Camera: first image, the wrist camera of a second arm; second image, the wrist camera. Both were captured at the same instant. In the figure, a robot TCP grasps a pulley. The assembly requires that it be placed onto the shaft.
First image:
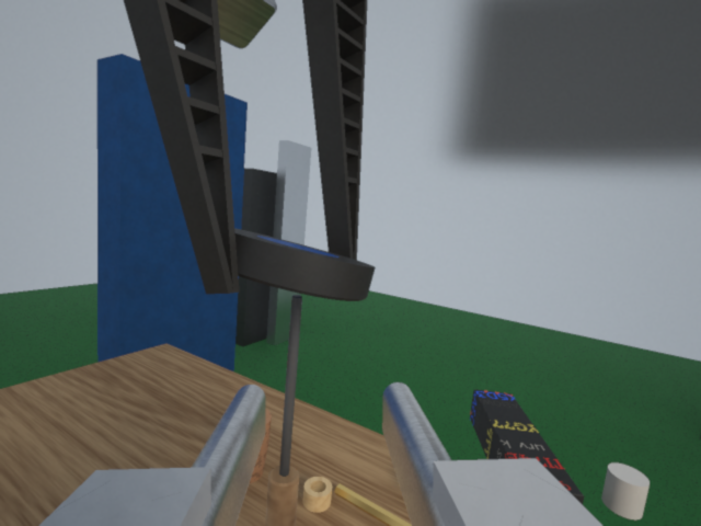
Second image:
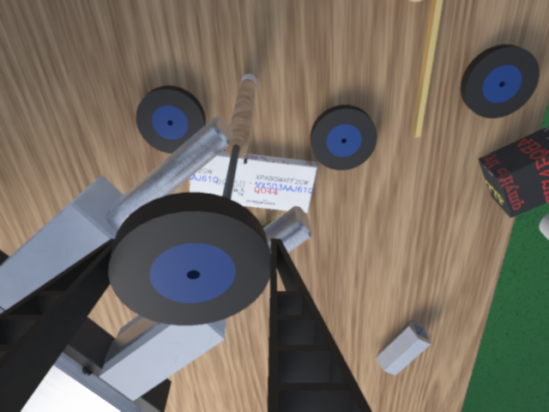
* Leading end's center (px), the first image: x=290, y=278
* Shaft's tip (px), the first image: x=297, y=295
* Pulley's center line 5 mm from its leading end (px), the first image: x=295, y=260
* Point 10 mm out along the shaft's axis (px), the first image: x=299, y=262
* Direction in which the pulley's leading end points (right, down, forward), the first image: [-0.26, 0.96, 0.05]
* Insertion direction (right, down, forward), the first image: [-0.09, 0.99, 0.14]
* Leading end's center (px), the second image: x=193, y=251
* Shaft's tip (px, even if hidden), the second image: x=220, y=227
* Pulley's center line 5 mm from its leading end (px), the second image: x=193, y=264
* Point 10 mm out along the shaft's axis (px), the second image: x=216, y=248
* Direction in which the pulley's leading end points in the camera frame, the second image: [-0.17, -0.59, 0.79]
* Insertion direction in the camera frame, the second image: [0.00, -0.53, 0.85]
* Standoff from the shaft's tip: 7 mm
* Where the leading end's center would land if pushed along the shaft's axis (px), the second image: x=196, y=238
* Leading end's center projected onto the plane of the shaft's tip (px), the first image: x=288, y=302

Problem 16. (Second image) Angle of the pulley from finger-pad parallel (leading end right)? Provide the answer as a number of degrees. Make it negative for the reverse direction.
-10

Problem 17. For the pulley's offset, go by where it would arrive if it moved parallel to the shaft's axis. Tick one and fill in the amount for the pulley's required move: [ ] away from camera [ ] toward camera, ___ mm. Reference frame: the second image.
Toward camera, 6 mm

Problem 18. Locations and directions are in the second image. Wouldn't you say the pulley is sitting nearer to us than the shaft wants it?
No

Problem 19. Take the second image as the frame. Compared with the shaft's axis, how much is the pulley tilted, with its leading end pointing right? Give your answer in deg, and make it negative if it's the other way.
-11

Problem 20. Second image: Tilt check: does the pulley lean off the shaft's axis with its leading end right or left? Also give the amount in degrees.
Left, 11°

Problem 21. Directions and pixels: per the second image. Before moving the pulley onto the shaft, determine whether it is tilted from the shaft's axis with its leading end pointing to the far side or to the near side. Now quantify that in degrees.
Near side, 2°

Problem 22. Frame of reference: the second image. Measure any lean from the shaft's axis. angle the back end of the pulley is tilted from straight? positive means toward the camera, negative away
-2°

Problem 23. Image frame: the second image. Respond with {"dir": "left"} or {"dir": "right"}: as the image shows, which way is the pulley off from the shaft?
{"dir": "left"}
